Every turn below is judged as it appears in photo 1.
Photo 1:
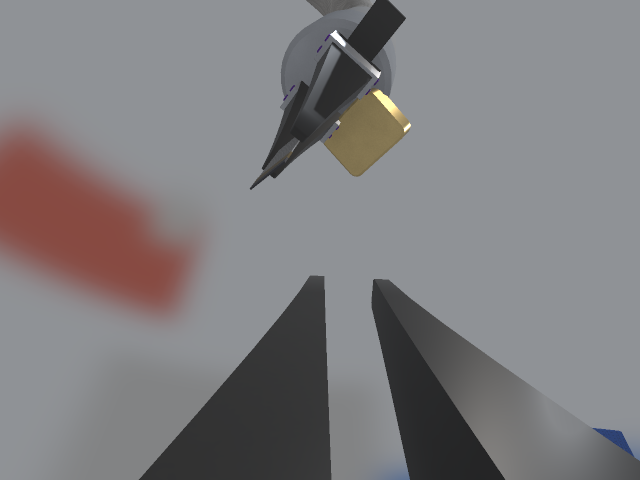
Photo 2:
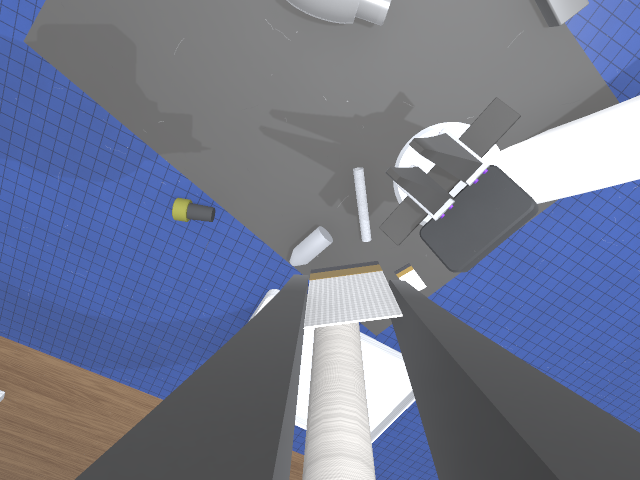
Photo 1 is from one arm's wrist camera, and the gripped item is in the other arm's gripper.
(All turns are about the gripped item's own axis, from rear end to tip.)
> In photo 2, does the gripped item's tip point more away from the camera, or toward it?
Away

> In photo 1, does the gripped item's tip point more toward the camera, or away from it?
Toward

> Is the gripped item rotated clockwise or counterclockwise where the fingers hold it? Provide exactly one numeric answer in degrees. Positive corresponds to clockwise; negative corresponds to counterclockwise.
11

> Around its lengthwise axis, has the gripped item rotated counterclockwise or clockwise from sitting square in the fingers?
Clockwise
